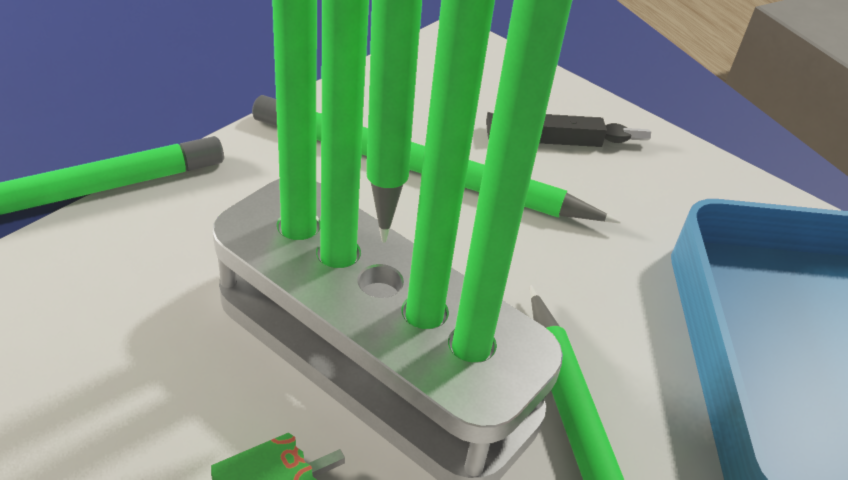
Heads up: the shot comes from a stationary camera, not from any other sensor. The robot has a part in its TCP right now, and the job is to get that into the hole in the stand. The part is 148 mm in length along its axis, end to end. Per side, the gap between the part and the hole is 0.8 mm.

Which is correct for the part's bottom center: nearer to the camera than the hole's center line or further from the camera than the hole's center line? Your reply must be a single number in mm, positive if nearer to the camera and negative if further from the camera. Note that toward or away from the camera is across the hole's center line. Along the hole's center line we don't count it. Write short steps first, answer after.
Bottom at [383, 241], hole at [380, 280]
Gap along the axis ≈ 19.4 mm
Pushed straight in, it lands at [379, 291]
Its miss has a component of 11.2 px nearer to the camera
Scale that way ≈ 2.62 px/mm
Offset = 11.2 / 2.62 = 4.3 mm
So: 4.3
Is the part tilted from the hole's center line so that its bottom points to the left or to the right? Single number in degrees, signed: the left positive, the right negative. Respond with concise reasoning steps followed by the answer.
Bottom at [383, 241]
50 mm back along its center line: [393, 72]
If it were straight, that would be at [396, 78]
The difference has a component of 4.2 px to the left
At about 4.52 px/mm, that's 4.2 / 4.52 = 0.9 mm
Its back end leans asin(0.9 / 50) = 1° that way, so its bottom points to the right
So: -1
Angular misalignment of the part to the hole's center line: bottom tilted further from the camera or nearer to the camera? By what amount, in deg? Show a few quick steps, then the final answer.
If it were straight, the part would be seen about 46° from end-on
It's seen about 49° from end-on
Its back end leans 49 - 46 = 3° further from the camera, so its bottom points nearer to the camera
So: 3° nearer
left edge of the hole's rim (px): [359, 279]
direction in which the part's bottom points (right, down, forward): [-0.07, 0.75, 0.66]
